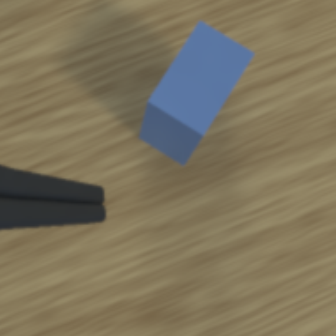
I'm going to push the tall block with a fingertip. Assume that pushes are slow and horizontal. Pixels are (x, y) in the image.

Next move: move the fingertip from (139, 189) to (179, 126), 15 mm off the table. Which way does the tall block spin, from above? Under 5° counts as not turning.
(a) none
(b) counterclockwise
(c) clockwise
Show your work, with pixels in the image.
In the image, it goes mostly up.
The center of mass is at (191, 99). Projected to the push's height, it's at (185, 112).
The push's line passes through the center of mass.
Pushing up, through the center of mass, slides it with almost no turn.
Answer: a
